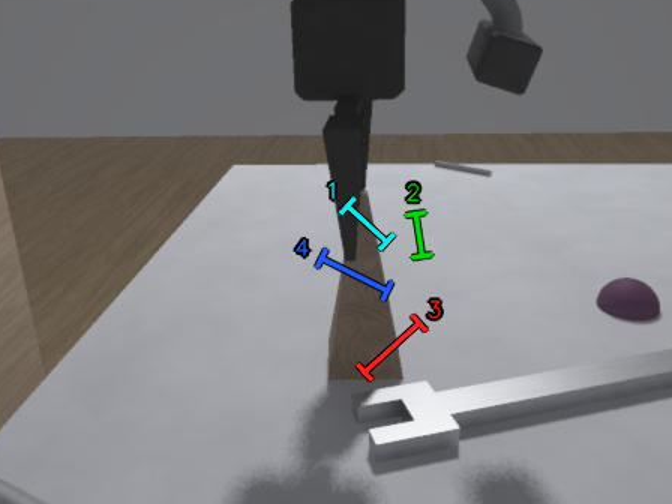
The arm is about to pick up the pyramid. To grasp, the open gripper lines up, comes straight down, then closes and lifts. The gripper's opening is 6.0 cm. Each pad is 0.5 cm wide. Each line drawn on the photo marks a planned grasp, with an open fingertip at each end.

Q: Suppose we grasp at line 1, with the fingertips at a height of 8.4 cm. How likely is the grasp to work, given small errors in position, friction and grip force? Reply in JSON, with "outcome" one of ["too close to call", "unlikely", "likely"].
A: {"outcome": "likely"}
